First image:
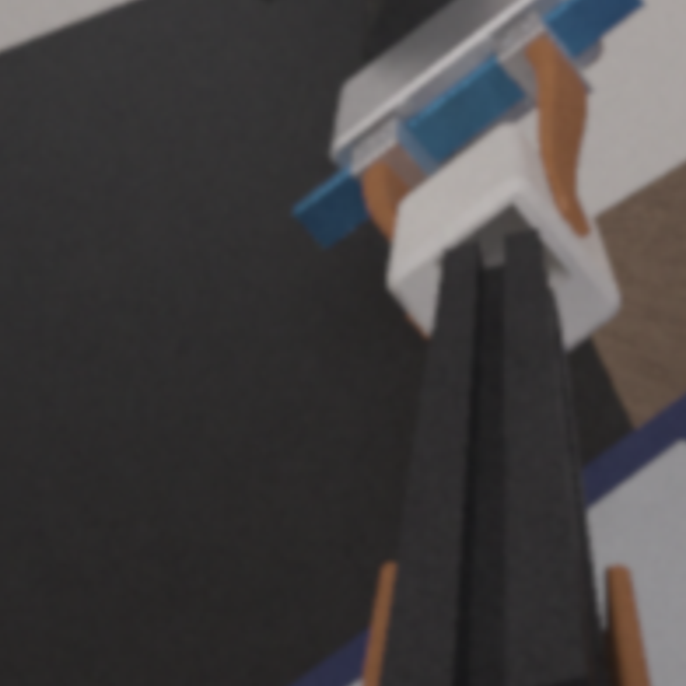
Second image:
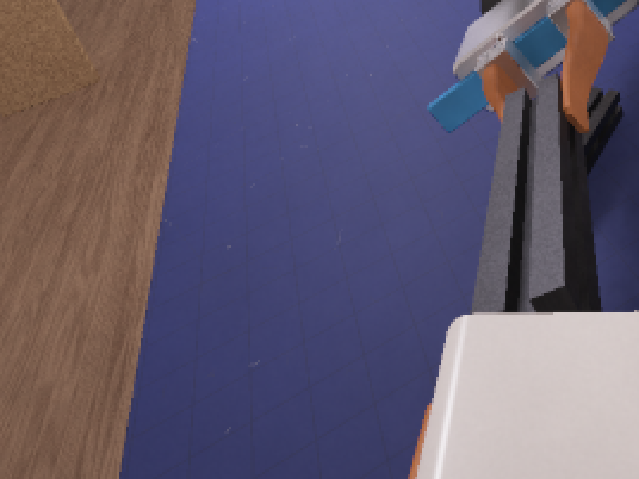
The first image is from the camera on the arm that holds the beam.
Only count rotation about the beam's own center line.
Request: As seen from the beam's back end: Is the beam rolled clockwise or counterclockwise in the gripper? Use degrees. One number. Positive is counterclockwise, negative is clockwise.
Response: +13
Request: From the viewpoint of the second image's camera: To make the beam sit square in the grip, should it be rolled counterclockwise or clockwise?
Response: counterclockwise
